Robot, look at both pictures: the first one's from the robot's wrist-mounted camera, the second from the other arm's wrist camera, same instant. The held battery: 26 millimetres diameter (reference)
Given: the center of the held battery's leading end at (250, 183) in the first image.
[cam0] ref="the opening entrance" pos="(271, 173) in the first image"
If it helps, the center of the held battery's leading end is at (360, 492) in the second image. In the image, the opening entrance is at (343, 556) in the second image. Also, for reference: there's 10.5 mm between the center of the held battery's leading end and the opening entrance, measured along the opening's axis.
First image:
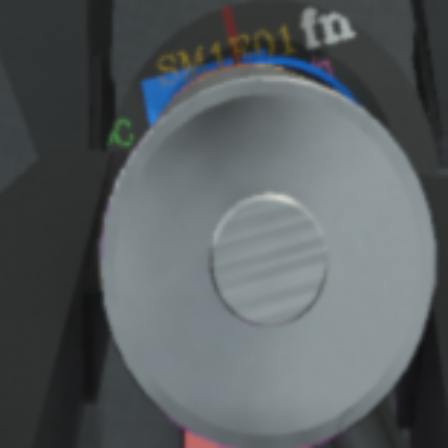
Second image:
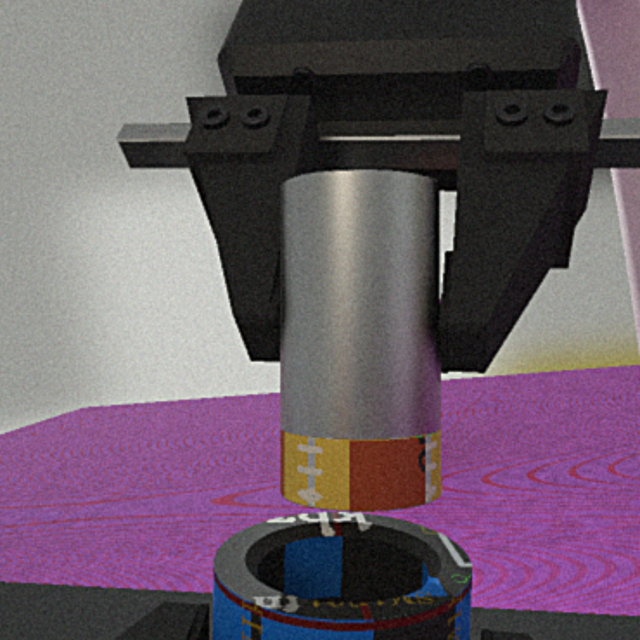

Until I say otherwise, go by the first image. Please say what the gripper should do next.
Swing the held battery's rear end 2 deg left and 5 deg toward the top of the picture, pivoting on its leading end. Move the held battery 2.5 mm right and 0.9 mm toward the top of the picture. Then guide it straight in.
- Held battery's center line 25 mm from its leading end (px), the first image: (257, 212)
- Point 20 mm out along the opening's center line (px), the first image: (272, 175)
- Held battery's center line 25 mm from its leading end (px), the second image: (360, 338)
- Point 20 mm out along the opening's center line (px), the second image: (346, 435)
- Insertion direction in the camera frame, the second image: [-0.03, 1.00, 0.07]
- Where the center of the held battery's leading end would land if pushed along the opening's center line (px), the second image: (359, 555)
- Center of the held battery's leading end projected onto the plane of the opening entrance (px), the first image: (251, 181)
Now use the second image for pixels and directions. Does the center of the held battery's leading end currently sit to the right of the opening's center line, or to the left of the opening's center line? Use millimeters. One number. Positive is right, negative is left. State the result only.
2.6
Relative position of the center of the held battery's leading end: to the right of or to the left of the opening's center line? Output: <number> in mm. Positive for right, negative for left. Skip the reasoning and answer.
2.6
